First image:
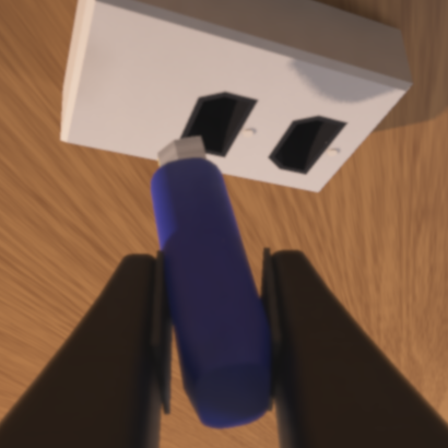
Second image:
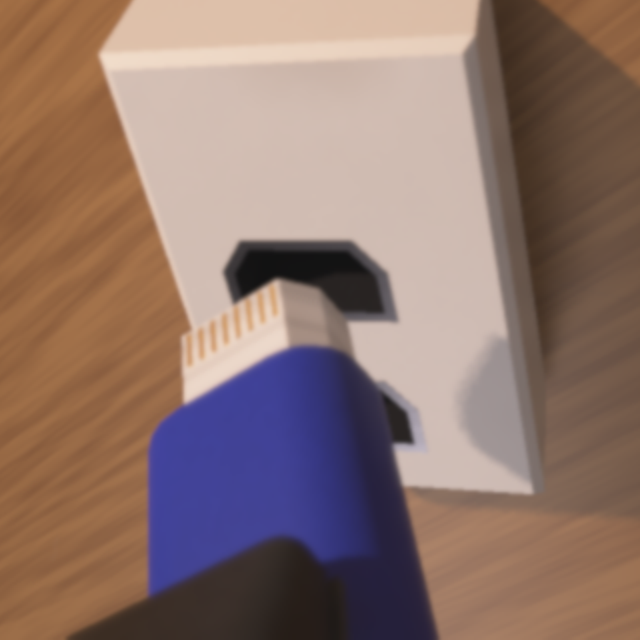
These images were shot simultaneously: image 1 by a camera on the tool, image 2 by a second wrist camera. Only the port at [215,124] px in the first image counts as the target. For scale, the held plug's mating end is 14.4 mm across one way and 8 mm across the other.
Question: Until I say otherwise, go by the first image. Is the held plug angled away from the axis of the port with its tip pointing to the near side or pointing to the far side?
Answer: far side

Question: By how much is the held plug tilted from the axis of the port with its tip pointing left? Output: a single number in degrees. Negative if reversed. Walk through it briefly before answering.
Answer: Tip at (181, 173)
50 mm back along its center line: (231, 390)
If it were straight, that would be at (192, 439)
The difference has a component of 42.0 px right
At about 6.96 px/mm, that's 42.0 / 6.96 = 6.0 mm
Its rear end leans asin(6.0 / 50) = 7° that way, so its tip points left
Final answer: 7

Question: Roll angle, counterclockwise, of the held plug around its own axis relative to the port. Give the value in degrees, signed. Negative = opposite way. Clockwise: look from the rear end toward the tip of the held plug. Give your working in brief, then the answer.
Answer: Across its tip, its midline runs from (160, 175) to (202, 170)
Matched to the port, that would run from (161, 169) to (202, 177)
So it's rolled about 21° counterclockwise
Final answer: 21

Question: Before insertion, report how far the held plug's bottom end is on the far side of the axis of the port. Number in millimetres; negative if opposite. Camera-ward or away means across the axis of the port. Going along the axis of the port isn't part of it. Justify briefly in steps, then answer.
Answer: The first image: tip at (181, 173), port at (215, 124)
The second image: tip at (255, 332), port at (305, 281)
Let g be the gap along the axis, d the offset away from the first image's camera, and s the offset to the right in the first image
s ≈ -6.9 mm
In the first image it looks 8.1 mm out along the axis: 0.75 g + 0.66 d + 0.02 s = 8.1
In the second image it looks -3.1 mm across the axis (right is positive): -0.73 d + 0.69 s = -3.1
Solving: g = 13.0 mm, d = -2.3 mm
Final answer: -2.3

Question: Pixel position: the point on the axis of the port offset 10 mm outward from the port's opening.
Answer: (217, 166)

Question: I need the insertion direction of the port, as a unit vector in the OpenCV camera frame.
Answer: [-0.06, -0.93, 0.36]

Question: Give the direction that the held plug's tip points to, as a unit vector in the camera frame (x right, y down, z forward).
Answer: [-0.18, -0.75, 0.63]

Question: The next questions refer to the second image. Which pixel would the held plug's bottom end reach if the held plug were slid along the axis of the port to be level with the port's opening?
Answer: (287, 227)

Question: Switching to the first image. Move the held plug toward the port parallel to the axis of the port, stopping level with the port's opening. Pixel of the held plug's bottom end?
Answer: (179, 118)
